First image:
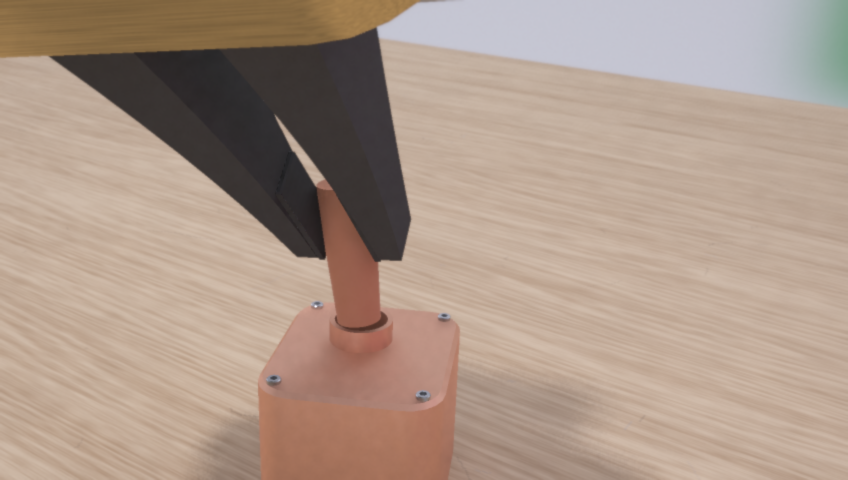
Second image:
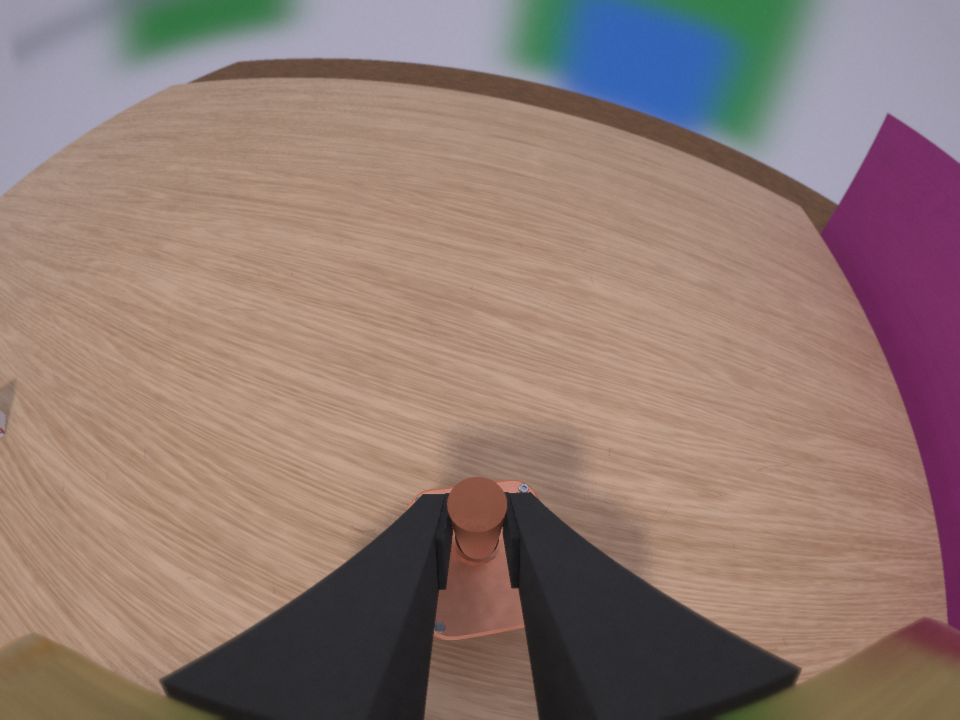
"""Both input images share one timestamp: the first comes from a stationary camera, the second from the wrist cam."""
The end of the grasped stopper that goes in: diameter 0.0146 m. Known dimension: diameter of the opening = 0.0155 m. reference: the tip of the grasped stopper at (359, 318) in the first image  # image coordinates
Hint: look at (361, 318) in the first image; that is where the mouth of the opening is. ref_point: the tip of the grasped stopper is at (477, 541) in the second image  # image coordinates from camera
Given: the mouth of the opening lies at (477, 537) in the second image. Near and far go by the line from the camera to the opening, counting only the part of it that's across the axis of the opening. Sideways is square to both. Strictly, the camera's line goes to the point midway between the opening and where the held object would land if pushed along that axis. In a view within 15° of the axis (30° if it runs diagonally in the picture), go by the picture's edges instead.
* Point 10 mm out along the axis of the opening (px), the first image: (361, 287)
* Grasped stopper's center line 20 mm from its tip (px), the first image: (352, 253)
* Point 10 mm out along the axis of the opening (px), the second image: (480, 529)
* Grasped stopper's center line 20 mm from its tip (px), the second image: (477, 526)
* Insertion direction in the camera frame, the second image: [-0.12, 0.62, 0.77]
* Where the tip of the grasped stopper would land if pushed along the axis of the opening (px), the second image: (477, 542)
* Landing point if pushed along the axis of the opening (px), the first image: (359, 321)
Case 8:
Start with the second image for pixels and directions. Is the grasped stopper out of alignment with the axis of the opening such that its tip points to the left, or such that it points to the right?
Right
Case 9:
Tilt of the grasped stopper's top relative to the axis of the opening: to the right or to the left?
Left
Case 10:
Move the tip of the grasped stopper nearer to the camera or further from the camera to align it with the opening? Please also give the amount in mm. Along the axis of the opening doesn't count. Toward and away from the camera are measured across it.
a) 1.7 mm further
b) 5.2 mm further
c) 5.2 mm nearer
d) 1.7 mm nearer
a
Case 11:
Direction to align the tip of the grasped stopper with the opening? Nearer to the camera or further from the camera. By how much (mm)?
1.7 mm further
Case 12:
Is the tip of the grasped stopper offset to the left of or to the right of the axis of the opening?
Right
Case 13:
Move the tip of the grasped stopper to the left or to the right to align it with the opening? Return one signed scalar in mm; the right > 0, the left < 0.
-0.9
